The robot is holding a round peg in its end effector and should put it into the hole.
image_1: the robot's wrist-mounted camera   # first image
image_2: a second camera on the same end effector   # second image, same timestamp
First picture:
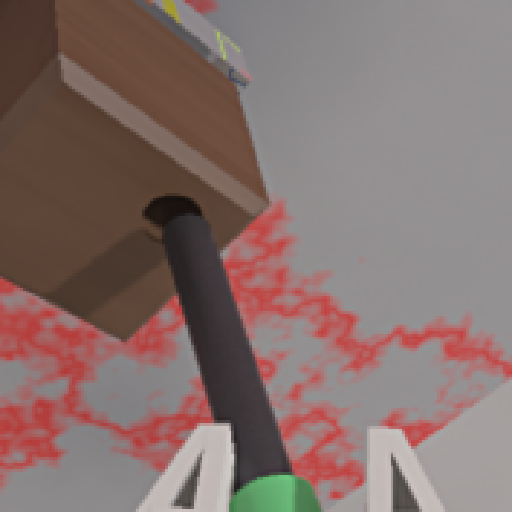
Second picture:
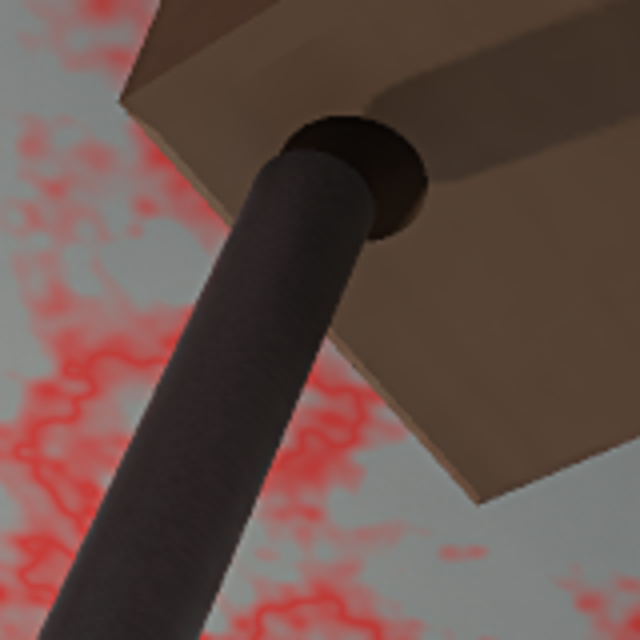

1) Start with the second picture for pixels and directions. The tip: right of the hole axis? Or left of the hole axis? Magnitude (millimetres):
1.7 mm left
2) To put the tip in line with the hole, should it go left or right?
right
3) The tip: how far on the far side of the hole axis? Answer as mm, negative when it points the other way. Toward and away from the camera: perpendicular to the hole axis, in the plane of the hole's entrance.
-0.2
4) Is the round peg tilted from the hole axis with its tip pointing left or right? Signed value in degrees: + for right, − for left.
4
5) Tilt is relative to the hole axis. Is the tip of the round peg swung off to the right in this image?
Yes.
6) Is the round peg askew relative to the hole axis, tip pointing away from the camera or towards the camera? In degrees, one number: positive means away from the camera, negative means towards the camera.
-1
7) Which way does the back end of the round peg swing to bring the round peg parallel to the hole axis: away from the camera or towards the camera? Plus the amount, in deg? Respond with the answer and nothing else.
1 degree towards
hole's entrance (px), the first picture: (172, 220)
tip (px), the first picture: (187, 235)
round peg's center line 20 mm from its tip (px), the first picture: (216, 331)
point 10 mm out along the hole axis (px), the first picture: (180, 265)
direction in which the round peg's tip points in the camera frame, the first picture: [-0.29, -0.73, 0.62]
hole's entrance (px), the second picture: (351, 180)
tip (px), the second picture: (313, 203)
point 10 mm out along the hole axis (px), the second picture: (317, 291)
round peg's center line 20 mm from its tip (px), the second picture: (208, 437)
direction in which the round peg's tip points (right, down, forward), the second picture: [0.32, -0.72, 0.61]
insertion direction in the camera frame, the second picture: [0.26, -0.74, 0.63]
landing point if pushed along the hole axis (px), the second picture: (324, 168)
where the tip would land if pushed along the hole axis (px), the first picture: (184, 221)
